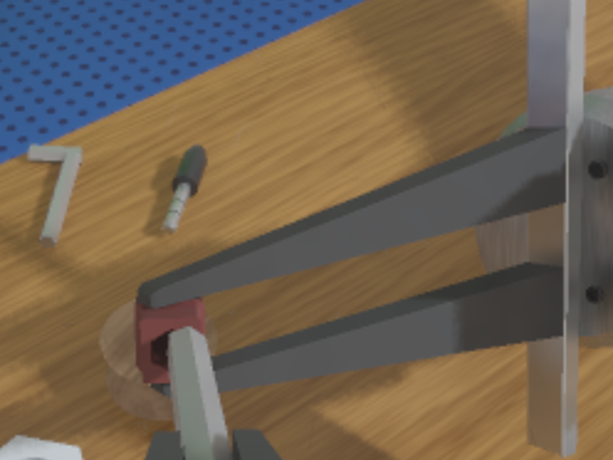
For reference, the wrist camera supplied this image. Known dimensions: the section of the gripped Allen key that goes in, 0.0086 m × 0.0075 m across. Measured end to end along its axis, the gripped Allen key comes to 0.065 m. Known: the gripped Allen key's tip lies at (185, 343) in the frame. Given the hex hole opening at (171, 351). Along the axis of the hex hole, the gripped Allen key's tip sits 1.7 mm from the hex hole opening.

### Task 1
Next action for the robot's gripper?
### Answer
Tilt the gripped Allen key's back end 9 degrees up in the image, pivoting on its tip. Twist it 8 degrees counterclockwise, as seen from its back end. Move the gripped Allen key 3.0 mm left and 2.1 mm down in the image. Then slide it straight in.
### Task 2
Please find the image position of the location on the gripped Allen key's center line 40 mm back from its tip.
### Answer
(202, 439)
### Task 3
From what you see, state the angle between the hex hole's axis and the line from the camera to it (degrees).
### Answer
15 degrees
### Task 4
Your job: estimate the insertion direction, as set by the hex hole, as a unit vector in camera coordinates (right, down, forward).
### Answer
[0.02, -0.26, 0.97]
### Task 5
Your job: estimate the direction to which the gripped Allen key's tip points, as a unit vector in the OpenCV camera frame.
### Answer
[-0.01, -0.40, 0.92]
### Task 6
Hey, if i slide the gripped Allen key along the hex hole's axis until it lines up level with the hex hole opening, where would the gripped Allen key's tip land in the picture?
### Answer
(185, 341)
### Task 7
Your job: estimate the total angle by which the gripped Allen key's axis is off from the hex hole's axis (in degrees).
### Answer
9 degrees
